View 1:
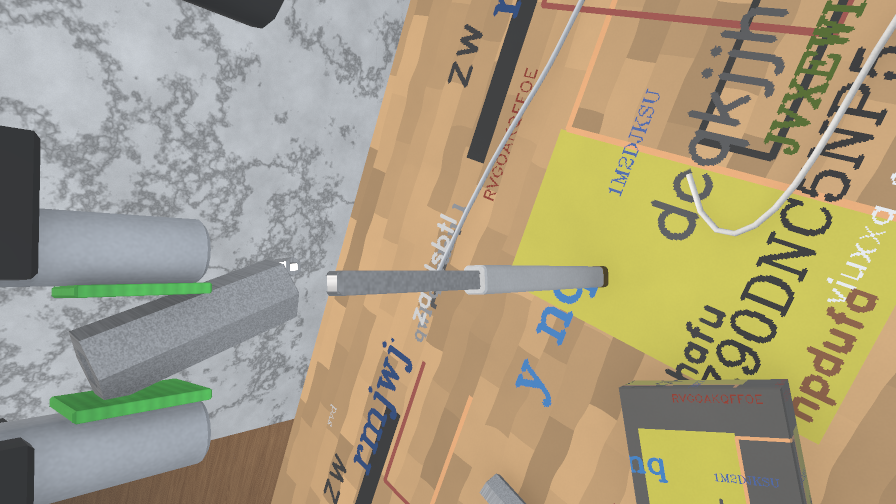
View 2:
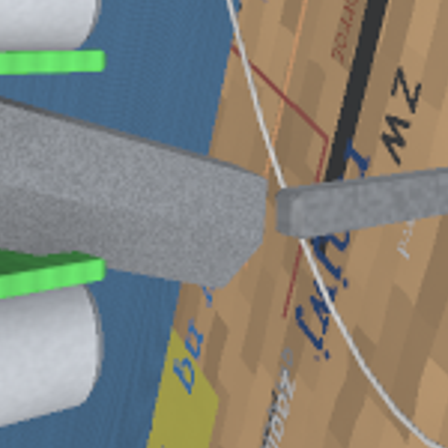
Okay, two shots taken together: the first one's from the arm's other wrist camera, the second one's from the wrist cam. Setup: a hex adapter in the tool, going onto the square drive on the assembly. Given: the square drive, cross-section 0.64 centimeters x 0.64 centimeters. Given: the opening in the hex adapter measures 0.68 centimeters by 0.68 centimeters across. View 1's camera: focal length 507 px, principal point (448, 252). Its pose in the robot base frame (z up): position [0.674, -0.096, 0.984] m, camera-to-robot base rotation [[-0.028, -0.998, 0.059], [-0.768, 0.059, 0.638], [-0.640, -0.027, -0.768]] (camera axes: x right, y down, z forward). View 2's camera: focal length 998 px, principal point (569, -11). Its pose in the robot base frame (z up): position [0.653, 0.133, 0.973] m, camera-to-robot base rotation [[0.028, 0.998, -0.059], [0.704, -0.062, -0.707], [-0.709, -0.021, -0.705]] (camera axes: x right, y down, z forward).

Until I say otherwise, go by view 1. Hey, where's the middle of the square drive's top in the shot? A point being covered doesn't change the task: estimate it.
(332, 283)

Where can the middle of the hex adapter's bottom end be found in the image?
(282, 287)

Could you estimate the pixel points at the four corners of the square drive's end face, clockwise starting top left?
(325, 273), (338, 272), (338, 293), (325, 293)

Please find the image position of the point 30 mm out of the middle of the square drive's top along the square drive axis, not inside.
(213, 286)

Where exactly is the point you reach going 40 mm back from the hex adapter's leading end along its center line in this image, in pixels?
(95, 365)

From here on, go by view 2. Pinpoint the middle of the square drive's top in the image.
(284, 214)

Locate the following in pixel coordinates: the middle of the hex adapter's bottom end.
(231, 225)

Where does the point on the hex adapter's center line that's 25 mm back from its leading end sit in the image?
(33, 178)

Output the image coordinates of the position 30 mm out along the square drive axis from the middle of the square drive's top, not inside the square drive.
(45, 250)

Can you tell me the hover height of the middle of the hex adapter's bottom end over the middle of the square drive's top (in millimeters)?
10.4 mm

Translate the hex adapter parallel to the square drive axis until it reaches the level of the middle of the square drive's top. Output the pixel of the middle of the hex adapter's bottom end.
(306, 213)

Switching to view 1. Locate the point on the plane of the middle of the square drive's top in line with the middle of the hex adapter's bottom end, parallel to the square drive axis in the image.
(318, 286)

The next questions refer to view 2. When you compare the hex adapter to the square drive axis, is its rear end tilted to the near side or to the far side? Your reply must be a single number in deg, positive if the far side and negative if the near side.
-10

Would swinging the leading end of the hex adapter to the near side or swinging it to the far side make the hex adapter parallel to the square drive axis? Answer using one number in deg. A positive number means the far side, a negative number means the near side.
-10

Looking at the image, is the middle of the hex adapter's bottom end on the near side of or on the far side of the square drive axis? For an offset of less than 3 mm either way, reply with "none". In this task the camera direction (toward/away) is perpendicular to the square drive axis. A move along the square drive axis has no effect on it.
near side

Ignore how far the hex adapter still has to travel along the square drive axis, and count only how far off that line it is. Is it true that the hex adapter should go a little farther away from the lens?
Yes

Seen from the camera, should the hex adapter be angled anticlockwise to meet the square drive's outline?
Yes

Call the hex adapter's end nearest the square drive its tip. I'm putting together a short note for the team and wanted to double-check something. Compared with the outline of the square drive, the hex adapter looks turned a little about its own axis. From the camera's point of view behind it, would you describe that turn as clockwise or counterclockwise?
Clockwise

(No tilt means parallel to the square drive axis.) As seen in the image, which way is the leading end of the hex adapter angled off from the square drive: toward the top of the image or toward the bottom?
bottom

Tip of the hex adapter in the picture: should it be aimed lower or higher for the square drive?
higher
